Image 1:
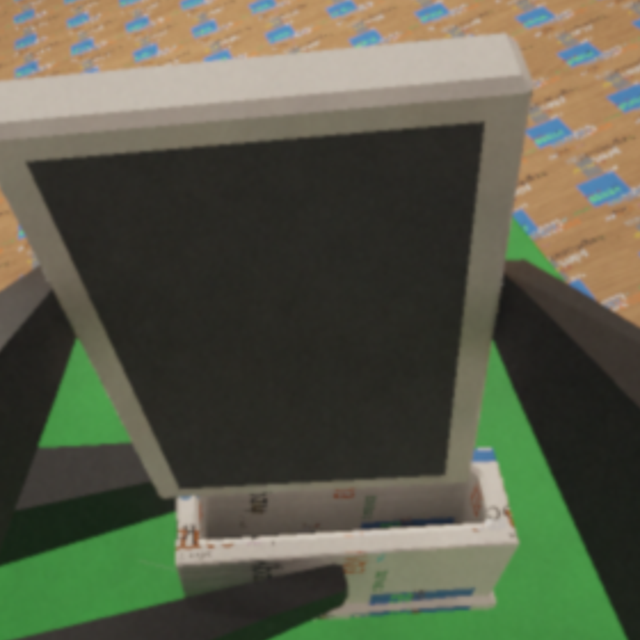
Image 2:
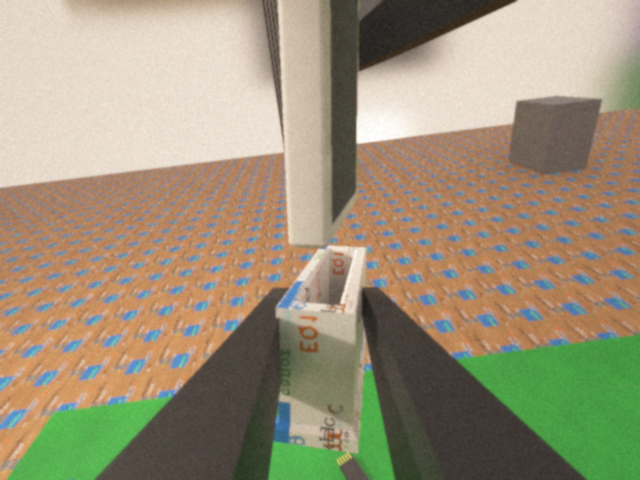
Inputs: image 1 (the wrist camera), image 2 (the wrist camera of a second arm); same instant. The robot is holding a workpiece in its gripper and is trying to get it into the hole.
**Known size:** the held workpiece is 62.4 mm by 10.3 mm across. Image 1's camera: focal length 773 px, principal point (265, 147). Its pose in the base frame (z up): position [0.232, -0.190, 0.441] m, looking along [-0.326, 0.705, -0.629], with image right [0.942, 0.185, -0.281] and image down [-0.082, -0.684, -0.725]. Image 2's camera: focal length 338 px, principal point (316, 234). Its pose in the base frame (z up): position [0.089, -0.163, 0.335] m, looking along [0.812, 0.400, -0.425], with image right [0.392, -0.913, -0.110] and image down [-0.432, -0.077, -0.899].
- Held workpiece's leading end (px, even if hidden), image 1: (311, 467)
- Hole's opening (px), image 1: (342, 502)
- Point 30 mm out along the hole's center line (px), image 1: (350, 441)
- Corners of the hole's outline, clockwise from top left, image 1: (198, 485), (478, 468), (491, 521), (198, 539)
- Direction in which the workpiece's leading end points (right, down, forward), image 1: [0.11, 0.71, 0.69]
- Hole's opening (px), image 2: (333, 268)
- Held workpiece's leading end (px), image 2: (330, 219)
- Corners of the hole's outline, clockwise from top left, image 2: (329, 248), (355, 249), (339, 303), (297, 300)
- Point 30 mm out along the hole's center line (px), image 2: (334, 185)
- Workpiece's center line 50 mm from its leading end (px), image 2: (329, 52)
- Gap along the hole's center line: 0.0192 m
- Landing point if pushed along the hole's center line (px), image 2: (330, 274)
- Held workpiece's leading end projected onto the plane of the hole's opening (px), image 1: (309, 504)
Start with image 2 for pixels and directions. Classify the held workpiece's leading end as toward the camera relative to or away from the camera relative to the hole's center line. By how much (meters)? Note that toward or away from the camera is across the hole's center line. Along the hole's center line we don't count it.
Toward, 0.0073 m
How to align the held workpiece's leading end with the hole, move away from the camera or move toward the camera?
Away
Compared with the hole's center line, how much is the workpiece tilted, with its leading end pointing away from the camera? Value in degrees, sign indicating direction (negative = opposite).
5
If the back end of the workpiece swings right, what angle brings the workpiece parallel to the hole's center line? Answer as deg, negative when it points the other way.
1
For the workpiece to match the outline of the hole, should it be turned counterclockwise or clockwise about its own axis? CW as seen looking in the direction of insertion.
Counterclockwise
